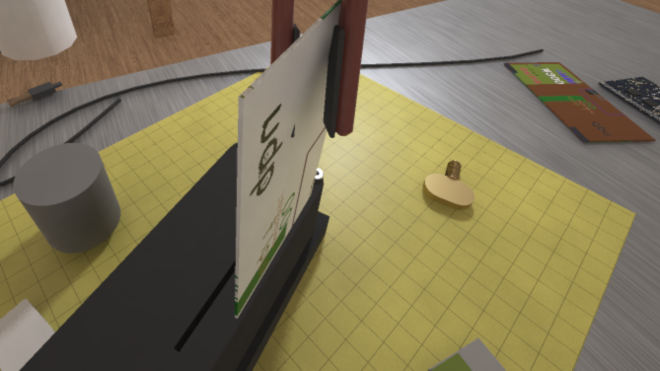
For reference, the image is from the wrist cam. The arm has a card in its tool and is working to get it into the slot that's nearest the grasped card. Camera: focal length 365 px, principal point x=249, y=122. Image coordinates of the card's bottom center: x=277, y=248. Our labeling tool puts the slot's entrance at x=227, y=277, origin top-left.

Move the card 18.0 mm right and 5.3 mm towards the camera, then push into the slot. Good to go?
No. That move goes the wrong way. Shift the card 18.0 mm left and 5.3 mm towards the camera. Then push it straight in.
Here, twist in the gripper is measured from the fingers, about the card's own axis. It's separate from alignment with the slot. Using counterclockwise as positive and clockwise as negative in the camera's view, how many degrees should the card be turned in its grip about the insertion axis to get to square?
+30°
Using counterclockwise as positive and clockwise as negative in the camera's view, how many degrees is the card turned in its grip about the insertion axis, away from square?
-30°
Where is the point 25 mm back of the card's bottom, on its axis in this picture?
x=285, y=206
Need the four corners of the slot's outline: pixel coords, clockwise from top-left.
x=263, y=220, x=267, y=222, x=179, y=351, x=173, y=347
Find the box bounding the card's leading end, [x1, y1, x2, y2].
[237, 196, 309, 314]
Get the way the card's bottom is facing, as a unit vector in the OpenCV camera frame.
[-0.03, 0.73, 0.68]
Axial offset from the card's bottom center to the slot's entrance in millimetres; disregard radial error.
11.2 mm
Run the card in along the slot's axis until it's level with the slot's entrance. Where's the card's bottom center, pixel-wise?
x=276, y=263
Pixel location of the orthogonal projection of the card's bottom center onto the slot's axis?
x=225, y=261
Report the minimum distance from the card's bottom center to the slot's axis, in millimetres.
18.7
